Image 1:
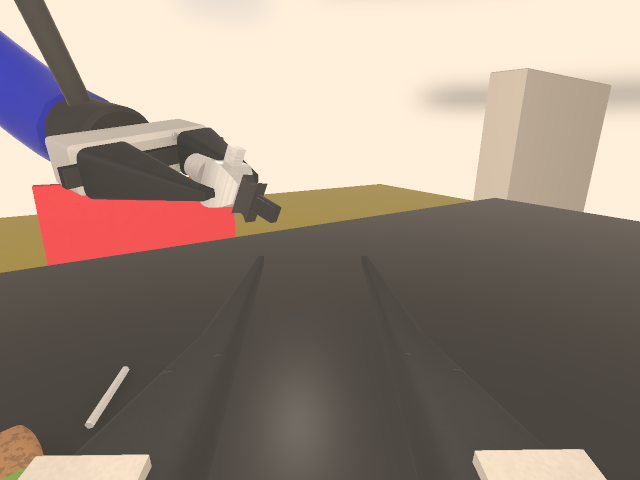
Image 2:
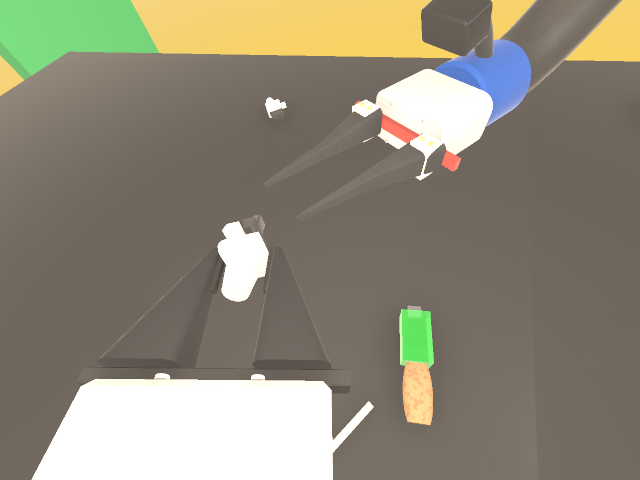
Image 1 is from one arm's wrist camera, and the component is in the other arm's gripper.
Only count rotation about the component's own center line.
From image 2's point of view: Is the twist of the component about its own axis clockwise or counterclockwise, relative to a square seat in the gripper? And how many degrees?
16° counterclockwise
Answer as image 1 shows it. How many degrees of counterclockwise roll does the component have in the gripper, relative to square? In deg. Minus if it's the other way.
-16
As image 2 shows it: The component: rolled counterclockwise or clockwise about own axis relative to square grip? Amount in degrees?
16° counterclockwise
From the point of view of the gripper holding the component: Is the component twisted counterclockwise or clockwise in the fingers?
counterclockwise
